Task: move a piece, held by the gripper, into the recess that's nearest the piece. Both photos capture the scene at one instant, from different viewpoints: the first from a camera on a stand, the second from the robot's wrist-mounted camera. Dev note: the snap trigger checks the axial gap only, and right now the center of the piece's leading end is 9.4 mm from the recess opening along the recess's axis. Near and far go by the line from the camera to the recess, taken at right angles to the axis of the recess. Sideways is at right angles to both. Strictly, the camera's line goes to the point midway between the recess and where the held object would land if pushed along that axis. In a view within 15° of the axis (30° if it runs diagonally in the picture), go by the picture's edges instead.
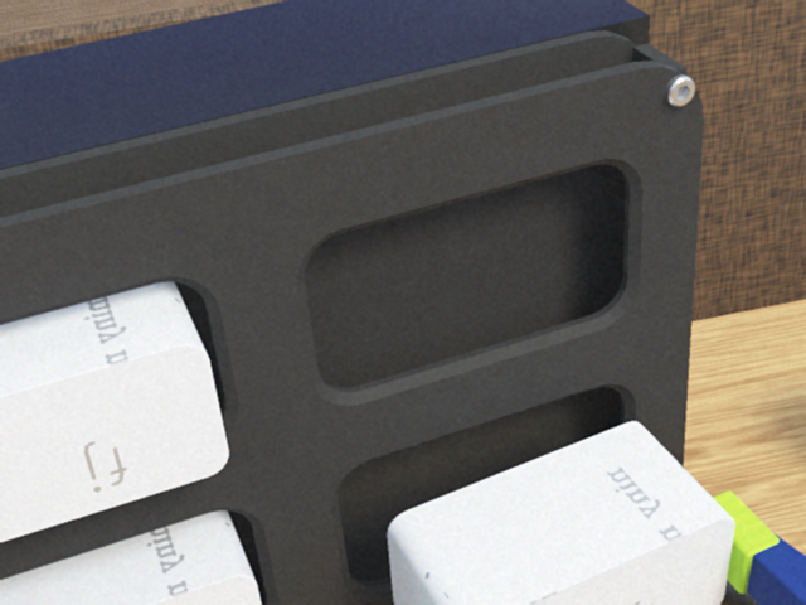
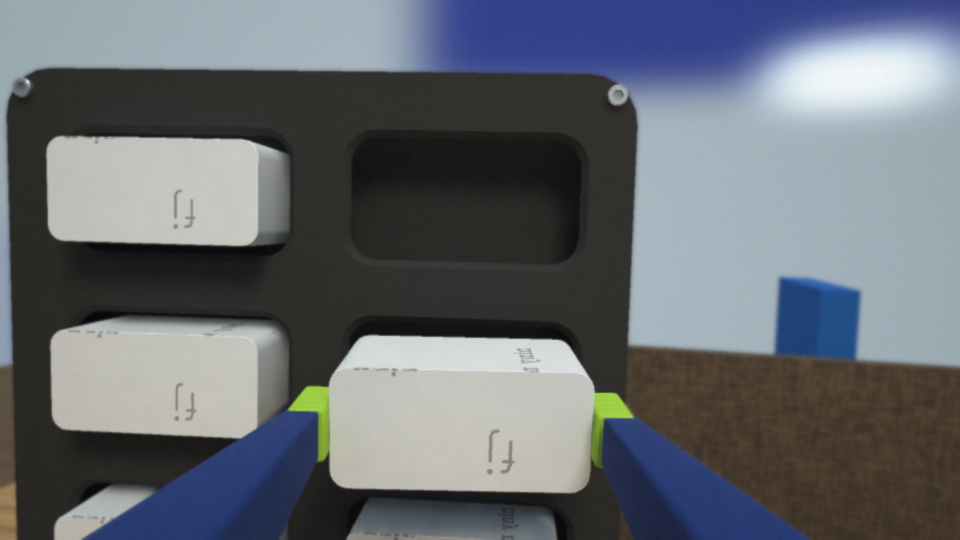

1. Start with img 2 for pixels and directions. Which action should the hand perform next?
Tilt the piece's tail end 4° to the left and 4° toward the top of the picture, pivoting on its leading end. Then guide it straight in.
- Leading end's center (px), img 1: [519, 514]
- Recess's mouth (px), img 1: [491, 492]
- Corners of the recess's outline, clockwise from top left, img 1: [336, 477], [629, 382], [626, 505], [355, 600]
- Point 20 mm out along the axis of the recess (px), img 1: [538, 560]
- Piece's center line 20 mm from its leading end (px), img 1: [577, 588]
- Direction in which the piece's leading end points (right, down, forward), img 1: [-0.43, -0.52, 0.73]
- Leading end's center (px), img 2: [461, 388]
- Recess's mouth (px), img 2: [458, 385]
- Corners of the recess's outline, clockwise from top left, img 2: [347, 320], [576, 329], [571, 450], [345, 439]
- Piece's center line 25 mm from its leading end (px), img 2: [461, 426]
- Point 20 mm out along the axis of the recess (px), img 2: [451, 406]
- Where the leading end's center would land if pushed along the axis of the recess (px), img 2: [464, 379]
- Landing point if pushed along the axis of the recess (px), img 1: [498, 483]
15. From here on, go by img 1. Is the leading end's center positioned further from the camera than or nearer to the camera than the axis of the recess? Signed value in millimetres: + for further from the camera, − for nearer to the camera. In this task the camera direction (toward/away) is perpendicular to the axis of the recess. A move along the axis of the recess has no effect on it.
-0.9
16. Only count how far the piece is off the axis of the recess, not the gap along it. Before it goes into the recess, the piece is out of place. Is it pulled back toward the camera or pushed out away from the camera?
Pulled back
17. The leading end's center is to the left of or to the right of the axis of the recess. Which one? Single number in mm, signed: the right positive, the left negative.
2.0
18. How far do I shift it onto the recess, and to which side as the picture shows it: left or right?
2.0 mm to the left
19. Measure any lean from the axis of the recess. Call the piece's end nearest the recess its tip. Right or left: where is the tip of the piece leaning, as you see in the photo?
left
